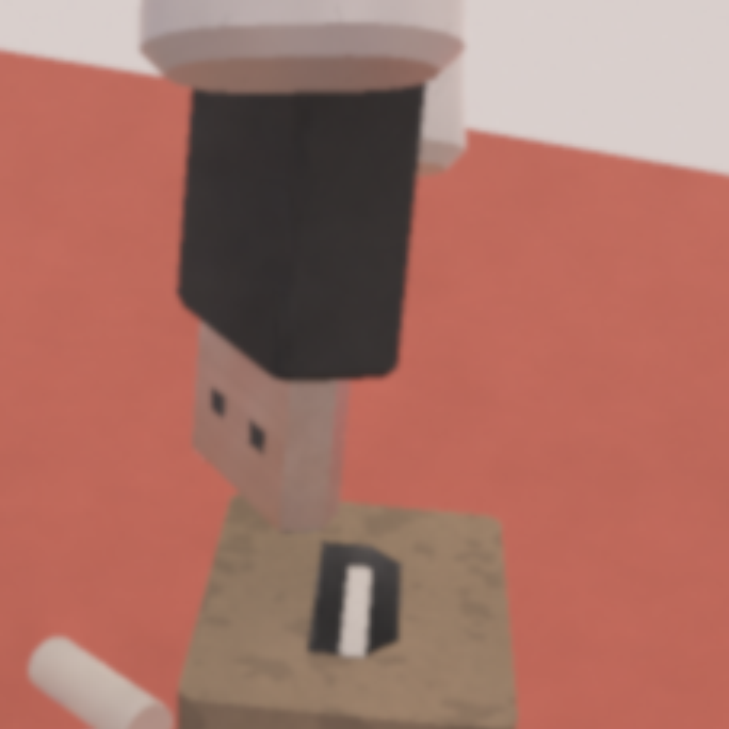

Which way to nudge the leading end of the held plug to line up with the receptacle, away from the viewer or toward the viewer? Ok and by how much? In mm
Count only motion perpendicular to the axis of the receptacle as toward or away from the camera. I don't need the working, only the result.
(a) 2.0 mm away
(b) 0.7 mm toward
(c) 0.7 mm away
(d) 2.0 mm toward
d
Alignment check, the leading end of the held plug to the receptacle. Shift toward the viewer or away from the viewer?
toward
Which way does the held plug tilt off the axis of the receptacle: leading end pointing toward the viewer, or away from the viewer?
toward
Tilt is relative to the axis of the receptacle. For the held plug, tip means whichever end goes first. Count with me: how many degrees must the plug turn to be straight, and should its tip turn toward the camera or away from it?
3 degrees, away from the camera.
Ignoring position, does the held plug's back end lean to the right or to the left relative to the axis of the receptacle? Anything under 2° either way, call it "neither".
neither
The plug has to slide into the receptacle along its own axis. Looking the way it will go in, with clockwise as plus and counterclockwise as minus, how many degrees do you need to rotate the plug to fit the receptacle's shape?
+27°
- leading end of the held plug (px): (268, 487)
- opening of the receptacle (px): (357, 597)
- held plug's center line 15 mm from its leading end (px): (288, 234)
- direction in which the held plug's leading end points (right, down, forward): [-0.10, 0.98, 0.19]
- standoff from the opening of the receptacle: 5.5 mm
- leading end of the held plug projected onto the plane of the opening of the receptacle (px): (262, 573)
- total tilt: 3°
